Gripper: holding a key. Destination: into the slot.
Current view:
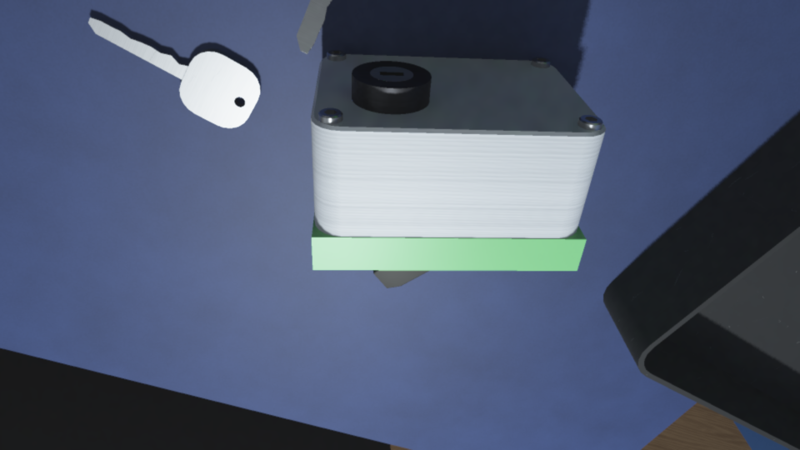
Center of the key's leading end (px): (303, 52)
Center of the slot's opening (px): (391, 73)
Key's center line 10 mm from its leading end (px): (318, 15)
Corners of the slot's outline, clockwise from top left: (379, 71), (403, 72), (404, 76), (380, 75)
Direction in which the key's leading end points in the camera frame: [-0.41, 0.90, 0.15]
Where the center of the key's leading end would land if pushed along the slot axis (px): (304, 79)

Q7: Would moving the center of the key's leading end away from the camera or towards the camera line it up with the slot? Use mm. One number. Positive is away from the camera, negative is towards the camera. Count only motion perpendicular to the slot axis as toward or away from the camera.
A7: 6.6

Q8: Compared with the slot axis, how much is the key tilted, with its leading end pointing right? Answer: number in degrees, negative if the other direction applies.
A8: -22.8

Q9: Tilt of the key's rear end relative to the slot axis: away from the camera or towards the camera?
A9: Away
